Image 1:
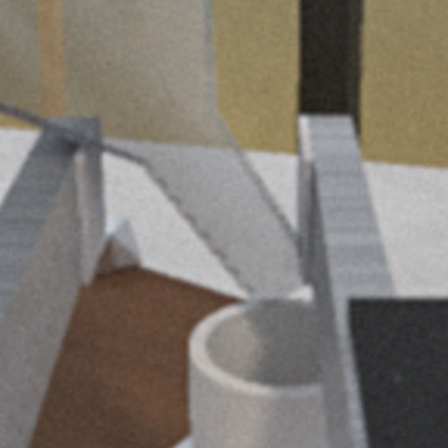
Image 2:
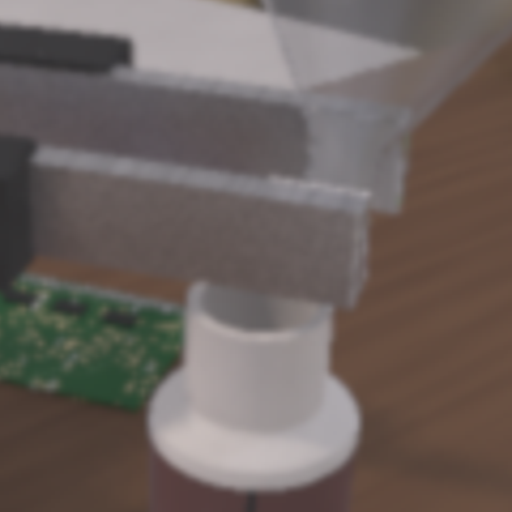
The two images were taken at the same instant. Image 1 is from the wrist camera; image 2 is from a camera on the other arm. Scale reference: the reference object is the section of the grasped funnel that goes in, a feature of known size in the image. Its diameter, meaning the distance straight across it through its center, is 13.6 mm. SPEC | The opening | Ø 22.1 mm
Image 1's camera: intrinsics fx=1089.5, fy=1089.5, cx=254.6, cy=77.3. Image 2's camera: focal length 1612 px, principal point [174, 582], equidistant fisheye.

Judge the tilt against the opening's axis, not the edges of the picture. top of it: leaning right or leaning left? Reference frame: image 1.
left
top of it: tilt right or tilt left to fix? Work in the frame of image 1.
right
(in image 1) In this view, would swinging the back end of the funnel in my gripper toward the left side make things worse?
Yes
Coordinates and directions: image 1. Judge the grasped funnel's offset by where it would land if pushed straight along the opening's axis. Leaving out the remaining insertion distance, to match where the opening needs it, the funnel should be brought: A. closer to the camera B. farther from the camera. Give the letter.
A
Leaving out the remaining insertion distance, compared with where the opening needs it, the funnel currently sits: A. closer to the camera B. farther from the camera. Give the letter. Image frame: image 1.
B
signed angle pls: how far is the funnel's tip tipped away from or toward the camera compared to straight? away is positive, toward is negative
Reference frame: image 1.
-2°
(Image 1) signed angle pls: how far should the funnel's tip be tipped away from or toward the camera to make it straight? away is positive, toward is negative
+2°
